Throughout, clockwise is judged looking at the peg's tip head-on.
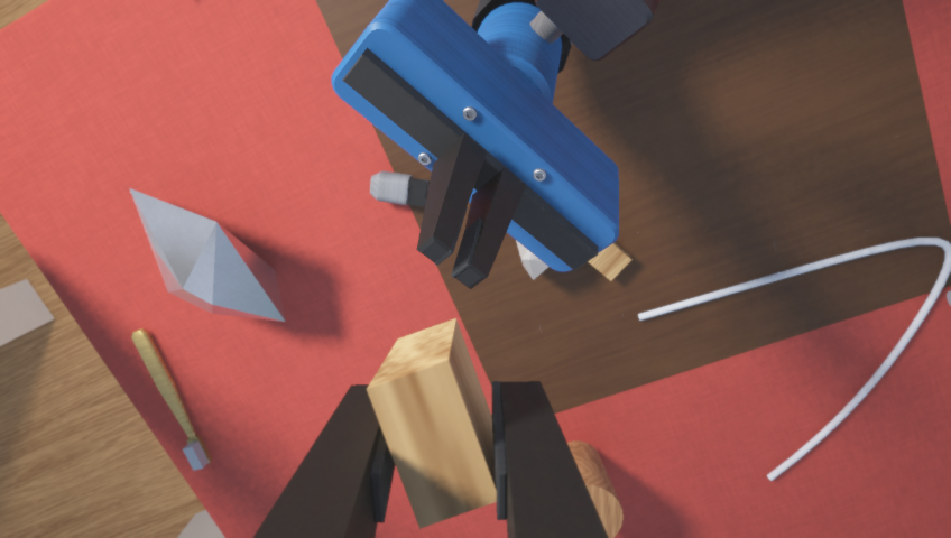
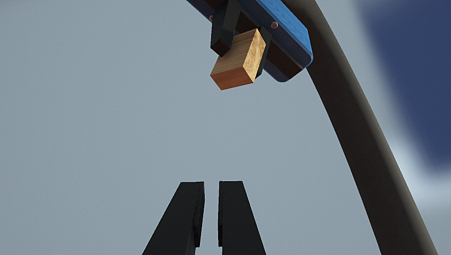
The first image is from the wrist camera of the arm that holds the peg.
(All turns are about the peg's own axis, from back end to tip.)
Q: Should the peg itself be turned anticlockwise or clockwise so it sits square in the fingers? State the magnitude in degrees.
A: anticlockwise, 19°
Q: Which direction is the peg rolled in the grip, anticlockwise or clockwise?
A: clockwise
